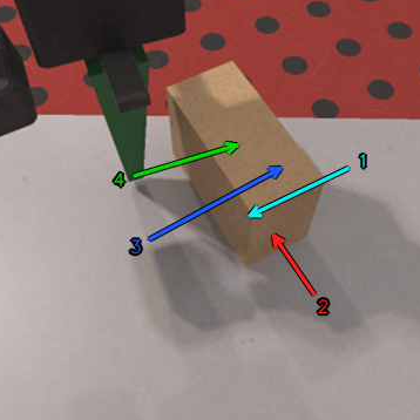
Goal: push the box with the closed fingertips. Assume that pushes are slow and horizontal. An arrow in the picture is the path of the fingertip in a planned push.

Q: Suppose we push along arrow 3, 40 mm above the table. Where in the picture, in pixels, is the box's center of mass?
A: (239, 164)

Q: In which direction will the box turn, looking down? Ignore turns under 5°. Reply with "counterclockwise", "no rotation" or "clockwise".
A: counterclockwise
